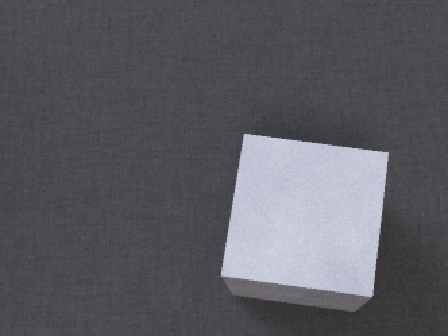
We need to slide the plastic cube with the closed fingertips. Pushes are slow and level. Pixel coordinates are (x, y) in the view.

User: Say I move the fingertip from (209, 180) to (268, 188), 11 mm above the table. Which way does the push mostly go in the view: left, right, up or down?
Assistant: right

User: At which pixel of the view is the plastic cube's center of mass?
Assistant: (303, 230)

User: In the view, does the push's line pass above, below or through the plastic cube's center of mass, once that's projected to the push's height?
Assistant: Above it

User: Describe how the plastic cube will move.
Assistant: It slides, and turns clockwise by about 10° (seen from above).
